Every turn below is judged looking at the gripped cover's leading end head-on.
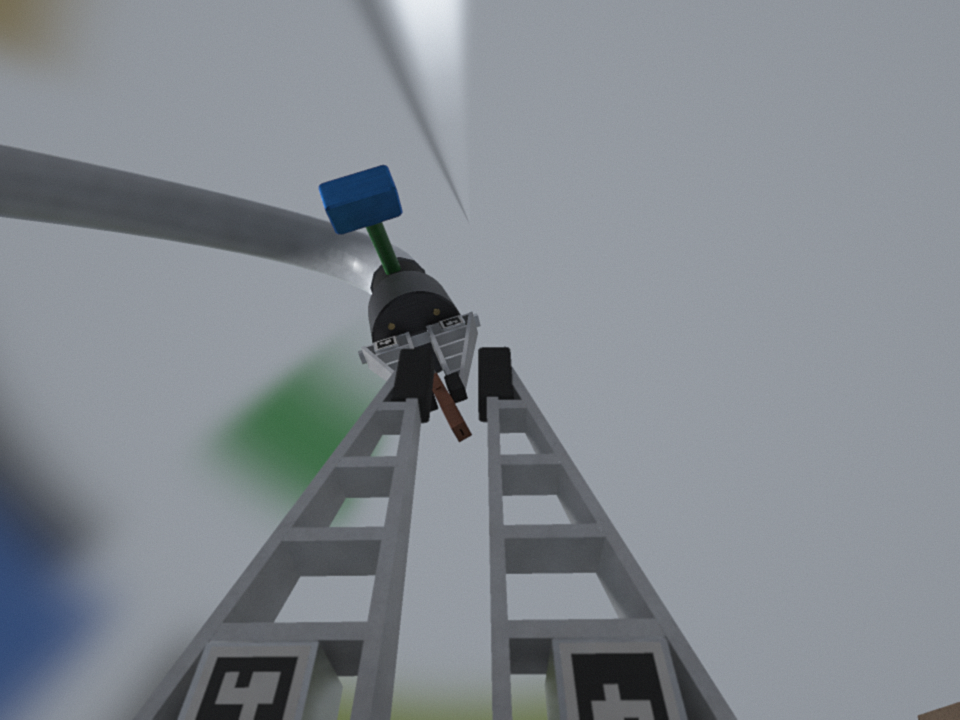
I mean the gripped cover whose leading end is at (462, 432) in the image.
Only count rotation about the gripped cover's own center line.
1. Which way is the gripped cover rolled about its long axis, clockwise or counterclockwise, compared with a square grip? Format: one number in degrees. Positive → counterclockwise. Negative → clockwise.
9
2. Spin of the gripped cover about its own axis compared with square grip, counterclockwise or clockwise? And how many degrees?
9° counterclockwise
